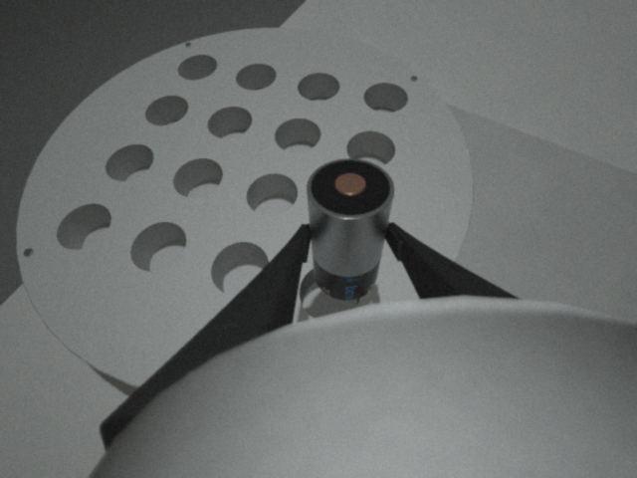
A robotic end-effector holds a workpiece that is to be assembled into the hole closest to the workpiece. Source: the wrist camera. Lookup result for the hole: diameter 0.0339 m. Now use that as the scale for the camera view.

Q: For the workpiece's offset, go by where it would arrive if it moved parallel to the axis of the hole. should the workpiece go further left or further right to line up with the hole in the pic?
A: further left

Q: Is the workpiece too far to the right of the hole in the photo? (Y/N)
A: Y

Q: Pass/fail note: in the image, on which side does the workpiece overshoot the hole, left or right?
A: Right

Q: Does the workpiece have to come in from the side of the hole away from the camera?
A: Yes

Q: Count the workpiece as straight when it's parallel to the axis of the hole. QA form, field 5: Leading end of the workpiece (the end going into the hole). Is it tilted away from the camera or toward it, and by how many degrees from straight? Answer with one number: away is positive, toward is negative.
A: -10°

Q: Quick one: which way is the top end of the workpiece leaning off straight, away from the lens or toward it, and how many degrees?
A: Away from the lens, 10°

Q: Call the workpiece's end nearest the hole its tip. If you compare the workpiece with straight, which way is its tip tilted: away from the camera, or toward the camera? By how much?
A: Toward the camera, 10 degrees
